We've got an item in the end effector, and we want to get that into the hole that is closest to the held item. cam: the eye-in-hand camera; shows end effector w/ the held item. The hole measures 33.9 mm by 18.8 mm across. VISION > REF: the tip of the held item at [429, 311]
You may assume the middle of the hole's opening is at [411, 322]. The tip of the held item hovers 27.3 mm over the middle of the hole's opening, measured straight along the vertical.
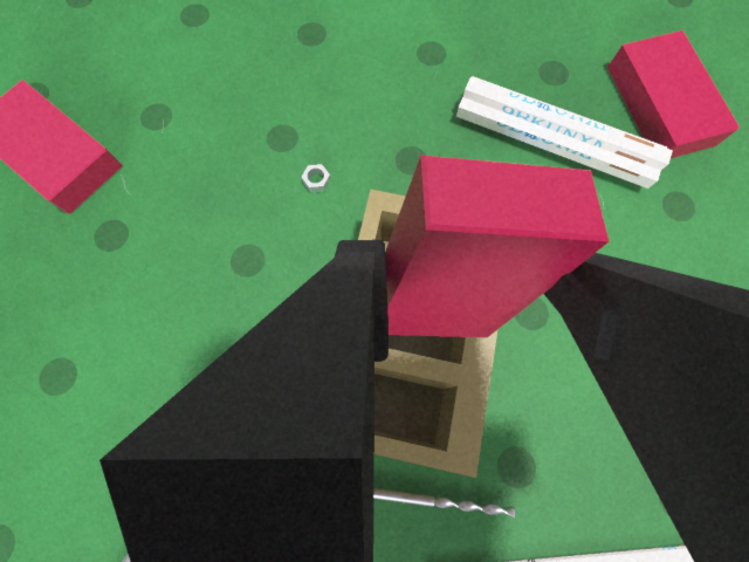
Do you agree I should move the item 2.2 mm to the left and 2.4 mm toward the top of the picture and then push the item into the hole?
No. Swing the item's top 8.4 deg to the left and 8.3 deg toward the bottom of the picture, pivoting on its leading end. Roll it 12.7 deg clockwise, as seen from its top. Then make that move, and guide it straight in.
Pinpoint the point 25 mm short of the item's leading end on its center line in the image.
[461, 268]
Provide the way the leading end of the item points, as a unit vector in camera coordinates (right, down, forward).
[-0.16, 0.41, 0.90]
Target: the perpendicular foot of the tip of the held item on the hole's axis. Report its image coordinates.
[420, 302]
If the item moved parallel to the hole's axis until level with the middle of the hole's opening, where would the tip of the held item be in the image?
[419, 329]
